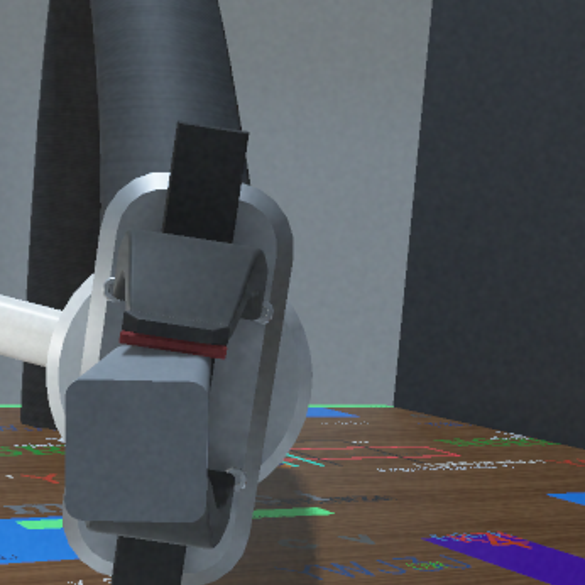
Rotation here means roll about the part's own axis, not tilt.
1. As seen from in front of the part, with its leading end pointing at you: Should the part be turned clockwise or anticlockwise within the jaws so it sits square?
clockwise
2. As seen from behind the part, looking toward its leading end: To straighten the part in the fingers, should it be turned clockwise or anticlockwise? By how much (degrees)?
anticlockwise, 7°
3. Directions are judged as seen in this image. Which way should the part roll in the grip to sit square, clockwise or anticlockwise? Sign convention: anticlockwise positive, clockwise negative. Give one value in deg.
-7
